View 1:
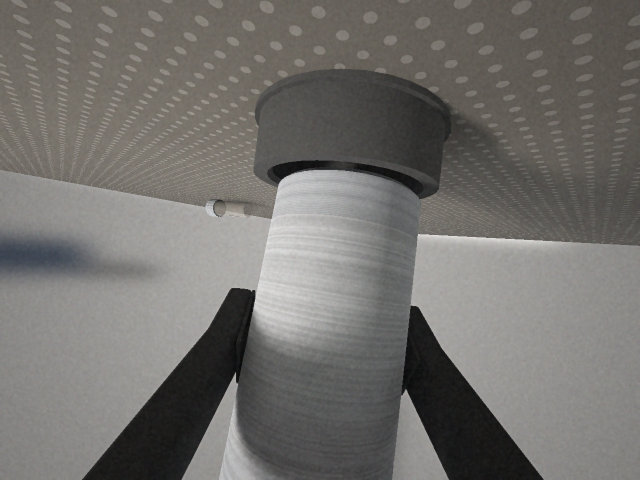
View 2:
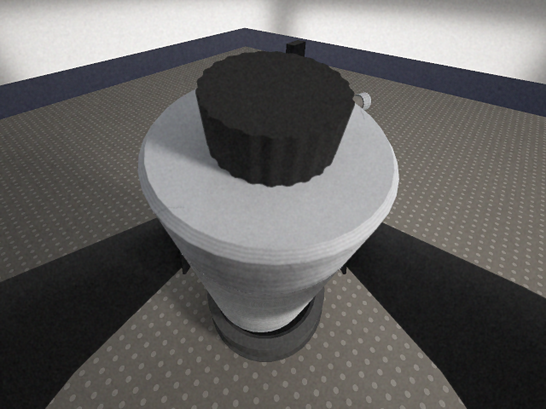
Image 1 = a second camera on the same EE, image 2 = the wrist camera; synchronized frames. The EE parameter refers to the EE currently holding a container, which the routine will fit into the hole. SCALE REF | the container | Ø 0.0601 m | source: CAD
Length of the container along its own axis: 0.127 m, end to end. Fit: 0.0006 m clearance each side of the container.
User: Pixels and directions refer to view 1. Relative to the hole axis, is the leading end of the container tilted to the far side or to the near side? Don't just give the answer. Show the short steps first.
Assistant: If it were straight, the container would be seen about 79° from end-on
It's seen about 70° from end-on
Its back end leans 79 - 70 = 9° to the near side, so its leading end points to the far side
Answer: far side
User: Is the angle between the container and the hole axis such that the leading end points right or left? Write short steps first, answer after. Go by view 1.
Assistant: Leading end at (348, 196)
50 mm back along its center line: (329, 314)
If it were straight, that would be at (334, 311)
The difference has a component of 4.6 px left
At about 2.41 px/mm, that's 4.6 / 2.41 = 1.9 mm
Its back end leans asin(1.9 / 50) = 2° that way, so its leading end points right
Answer: right
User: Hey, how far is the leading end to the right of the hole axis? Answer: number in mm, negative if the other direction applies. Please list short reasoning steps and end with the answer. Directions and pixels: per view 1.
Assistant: Leading end at (348, 196), hole at (343, 185)
Gap along the axis ≈ 4.6 mm
Pushed straight in, it lands at (349, 186)
Its miss has a component of 6.0 px right
Scale that way ≈ 2.31 px/mm
Offset = 6.0 / 2.31 = 2.6 mm
Answer: 2.6
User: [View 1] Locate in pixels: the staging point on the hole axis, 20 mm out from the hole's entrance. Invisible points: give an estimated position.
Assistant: (337, 231)
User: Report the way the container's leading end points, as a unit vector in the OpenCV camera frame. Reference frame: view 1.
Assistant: [0.16, -0.97, 0.17]
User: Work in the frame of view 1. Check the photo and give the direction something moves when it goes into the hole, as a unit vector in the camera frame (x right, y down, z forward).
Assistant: [0.12, -0.99, 0.02]
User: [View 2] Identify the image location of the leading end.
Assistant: (261, 279)
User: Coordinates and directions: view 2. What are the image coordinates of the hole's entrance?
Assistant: (266, 283)
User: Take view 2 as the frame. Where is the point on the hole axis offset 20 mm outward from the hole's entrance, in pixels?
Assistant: (265, 268)
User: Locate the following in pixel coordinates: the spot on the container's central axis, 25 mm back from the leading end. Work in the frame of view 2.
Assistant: (262, 266)
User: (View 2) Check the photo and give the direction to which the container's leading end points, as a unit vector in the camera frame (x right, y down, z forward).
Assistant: [-0.06, 0.56, 0.82]
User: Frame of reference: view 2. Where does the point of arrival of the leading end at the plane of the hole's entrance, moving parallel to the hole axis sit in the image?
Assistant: (262, 282)
